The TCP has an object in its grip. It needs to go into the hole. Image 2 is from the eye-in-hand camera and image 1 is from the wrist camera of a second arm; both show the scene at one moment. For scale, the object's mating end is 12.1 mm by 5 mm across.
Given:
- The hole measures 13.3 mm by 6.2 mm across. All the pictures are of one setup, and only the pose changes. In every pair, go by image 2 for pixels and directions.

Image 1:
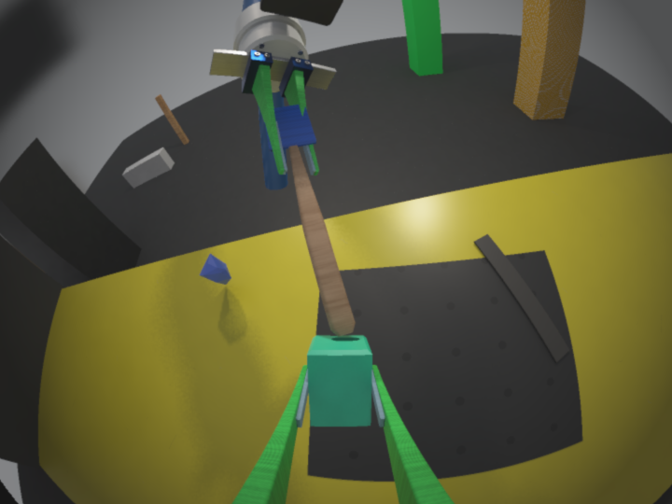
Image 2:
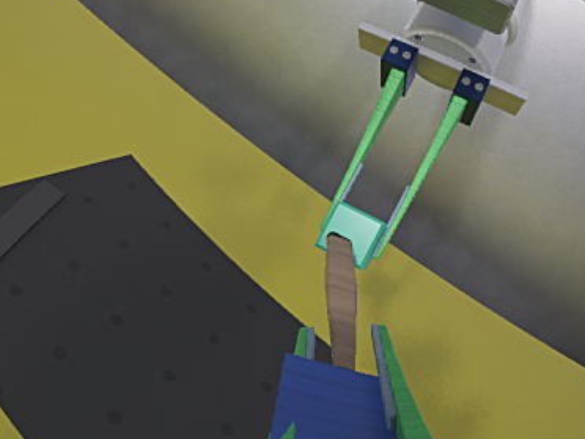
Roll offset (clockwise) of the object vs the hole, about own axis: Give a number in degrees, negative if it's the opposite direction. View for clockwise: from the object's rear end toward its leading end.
-8
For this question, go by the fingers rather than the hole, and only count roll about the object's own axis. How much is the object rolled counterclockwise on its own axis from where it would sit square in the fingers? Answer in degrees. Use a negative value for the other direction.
-20
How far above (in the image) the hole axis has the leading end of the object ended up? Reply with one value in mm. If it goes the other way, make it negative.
0
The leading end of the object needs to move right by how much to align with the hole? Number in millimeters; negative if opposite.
0
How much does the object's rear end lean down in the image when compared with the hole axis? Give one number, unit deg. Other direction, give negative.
20
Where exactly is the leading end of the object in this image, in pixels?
(339, 240)

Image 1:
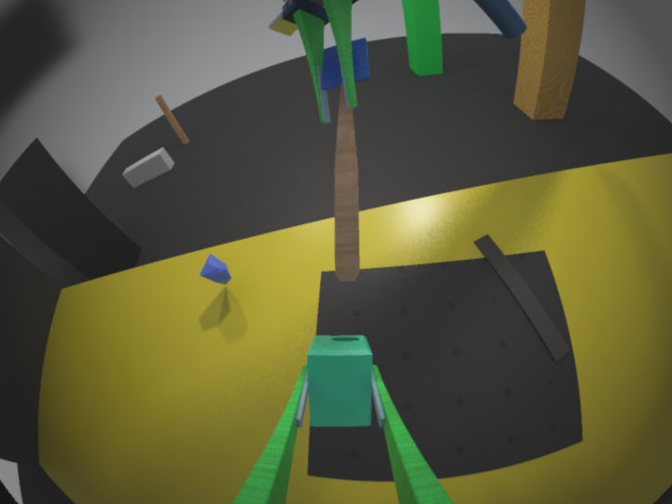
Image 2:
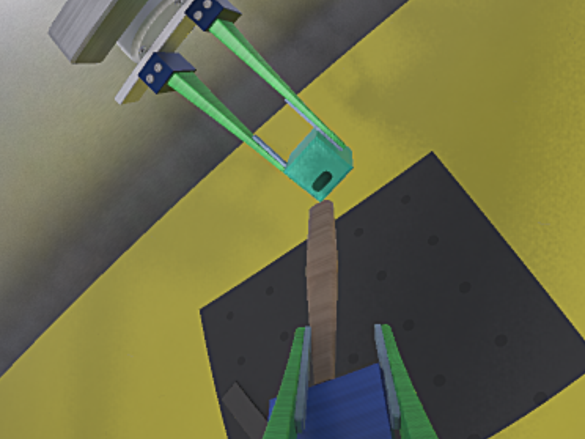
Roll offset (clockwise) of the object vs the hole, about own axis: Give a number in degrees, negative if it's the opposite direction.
22
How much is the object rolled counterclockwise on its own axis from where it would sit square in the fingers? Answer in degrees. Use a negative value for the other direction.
24
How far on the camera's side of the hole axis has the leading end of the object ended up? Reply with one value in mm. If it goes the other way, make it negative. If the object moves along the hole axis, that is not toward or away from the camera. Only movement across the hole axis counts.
-2
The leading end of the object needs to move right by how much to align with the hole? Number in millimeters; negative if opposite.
-1
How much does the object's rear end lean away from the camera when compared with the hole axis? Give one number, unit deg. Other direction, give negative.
1
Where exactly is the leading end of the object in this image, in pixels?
(321, 204)
